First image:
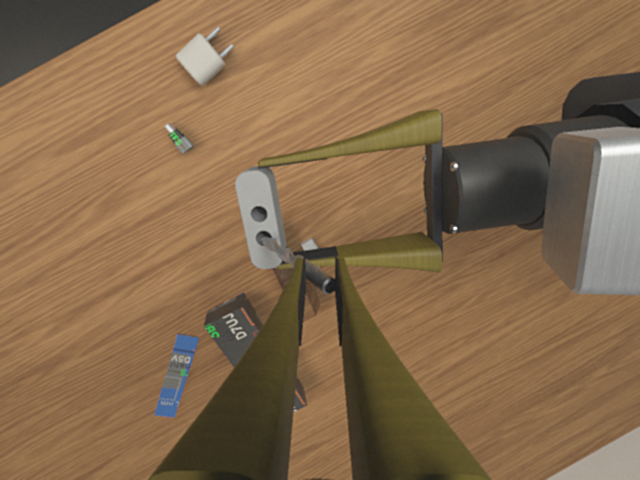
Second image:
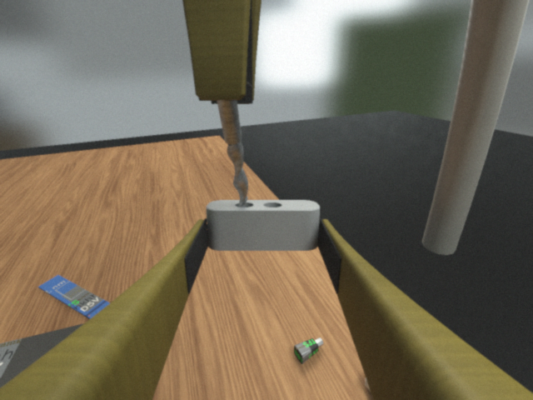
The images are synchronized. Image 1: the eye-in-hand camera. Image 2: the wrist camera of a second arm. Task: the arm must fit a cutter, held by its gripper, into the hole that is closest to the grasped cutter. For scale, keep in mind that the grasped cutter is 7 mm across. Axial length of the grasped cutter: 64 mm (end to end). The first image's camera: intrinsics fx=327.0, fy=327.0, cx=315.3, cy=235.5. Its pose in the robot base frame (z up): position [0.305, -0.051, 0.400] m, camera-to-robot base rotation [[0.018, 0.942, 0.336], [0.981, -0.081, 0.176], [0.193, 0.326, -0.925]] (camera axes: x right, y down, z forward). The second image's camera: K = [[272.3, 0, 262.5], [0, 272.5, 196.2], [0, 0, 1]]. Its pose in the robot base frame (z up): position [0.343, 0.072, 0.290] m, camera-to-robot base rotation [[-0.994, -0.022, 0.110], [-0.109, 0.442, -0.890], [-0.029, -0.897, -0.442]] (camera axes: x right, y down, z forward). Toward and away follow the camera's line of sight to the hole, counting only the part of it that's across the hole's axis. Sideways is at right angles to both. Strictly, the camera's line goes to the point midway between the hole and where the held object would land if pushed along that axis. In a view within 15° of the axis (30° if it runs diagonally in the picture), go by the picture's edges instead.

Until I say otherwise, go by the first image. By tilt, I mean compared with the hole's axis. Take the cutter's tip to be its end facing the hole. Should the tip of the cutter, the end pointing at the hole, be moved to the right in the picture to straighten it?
Yes

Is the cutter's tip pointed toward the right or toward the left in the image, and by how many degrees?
Toward the left, 27.9°

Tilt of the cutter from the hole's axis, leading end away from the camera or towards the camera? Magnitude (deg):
15.6° away

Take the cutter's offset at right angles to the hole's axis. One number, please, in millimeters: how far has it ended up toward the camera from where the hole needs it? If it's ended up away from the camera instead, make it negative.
+0.9 mm
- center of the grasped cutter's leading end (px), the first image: [266, 239]
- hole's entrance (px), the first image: [263, 238]
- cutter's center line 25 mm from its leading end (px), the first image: [286, 254]
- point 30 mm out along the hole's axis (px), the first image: [253, 259]
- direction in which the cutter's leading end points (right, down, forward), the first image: [-0.51, -0.28, 0.81]
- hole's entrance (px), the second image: [244, 204]
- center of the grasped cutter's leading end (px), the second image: [243, 201]
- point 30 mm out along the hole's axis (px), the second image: [243, 144]
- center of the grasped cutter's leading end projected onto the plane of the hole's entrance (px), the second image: [243, 206]
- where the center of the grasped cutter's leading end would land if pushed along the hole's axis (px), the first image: [267, 238]

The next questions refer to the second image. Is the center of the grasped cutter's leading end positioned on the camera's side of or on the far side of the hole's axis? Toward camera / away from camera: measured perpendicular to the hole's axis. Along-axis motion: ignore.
camera's side
